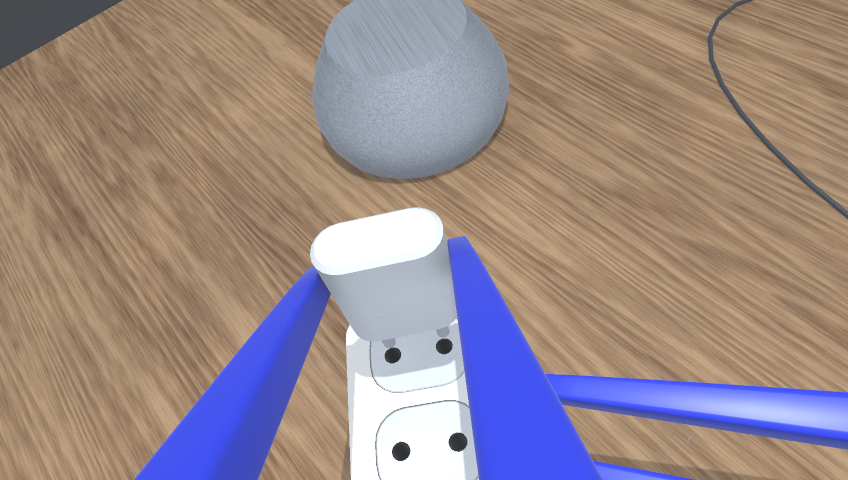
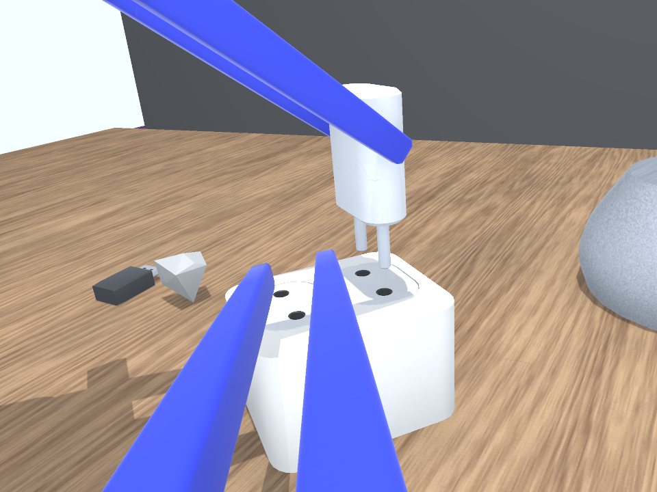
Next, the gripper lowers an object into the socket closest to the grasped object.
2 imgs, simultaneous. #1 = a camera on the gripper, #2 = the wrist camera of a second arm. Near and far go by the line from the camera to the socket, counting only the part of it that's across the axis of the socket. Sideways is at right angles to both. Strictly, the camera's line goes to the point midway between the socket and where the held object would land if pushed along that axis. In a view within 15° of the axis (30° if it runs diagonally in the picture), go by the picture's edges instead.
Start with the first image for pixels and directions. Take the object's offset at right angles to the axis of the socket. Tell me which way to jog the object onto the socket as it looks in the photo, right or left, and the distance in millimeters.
Left, 1.2 millimeters
